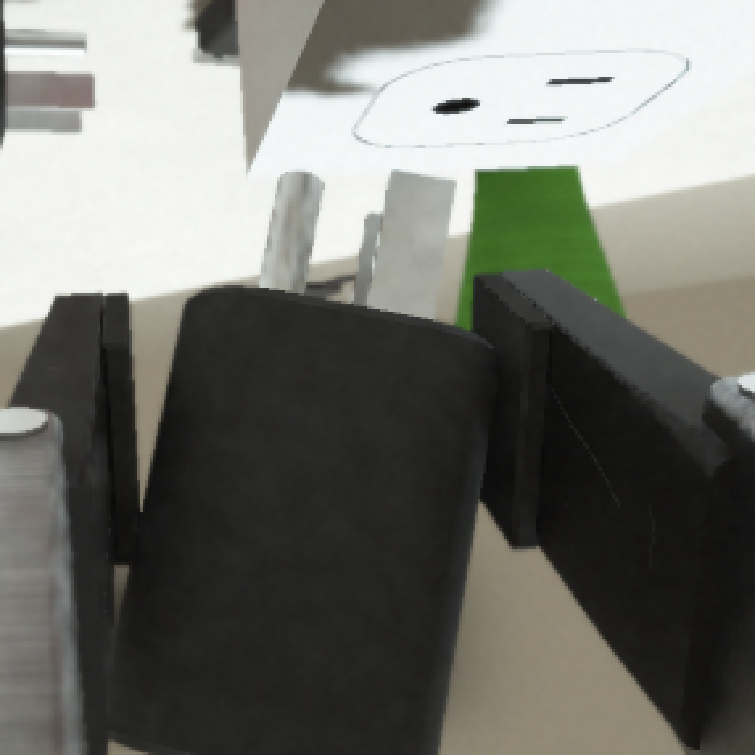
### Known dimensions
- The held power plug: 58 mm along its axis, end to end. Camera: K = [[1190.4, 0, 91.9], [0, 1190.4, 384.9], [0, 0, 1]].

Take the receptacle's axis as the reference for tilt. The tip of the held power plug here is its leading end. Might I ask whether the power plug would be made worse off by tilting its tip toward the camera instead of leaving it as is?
No
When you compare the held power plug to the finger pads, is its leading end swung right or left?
right
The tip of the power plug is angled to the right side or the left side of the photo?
It is angled to the right side.
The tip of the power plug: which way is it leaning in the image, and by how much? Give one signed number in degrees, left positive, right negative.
-13°
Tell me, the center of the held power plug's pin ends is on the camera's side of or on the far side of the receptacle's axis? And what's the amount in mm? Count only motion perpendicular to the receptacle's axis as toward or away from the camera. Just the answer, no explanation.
camera's side, 12.5 mm
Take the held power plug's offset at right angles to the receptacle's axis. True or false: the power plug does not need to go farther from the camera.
False
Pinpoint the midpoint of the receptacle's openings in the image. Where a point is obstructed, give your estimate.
(509, 104)
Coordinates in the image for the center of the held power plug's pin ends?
(359, 187)
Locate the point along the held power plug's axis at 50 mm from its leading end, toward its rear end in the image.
(268, 677)
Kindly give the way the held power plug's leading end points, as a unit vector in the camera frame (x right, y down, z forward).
[0.21, -0.96, 0.17]
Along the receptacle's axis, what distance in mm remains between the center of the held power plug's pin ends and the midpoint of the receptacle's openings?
10.6 mm
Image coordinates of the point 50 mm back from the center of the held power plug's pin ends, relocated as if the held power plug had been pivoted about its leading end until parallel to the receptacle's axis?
(392, 685)
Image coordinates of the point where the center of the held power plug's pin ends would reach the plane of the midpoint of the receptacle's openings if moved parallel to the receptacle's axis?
(352, 87)
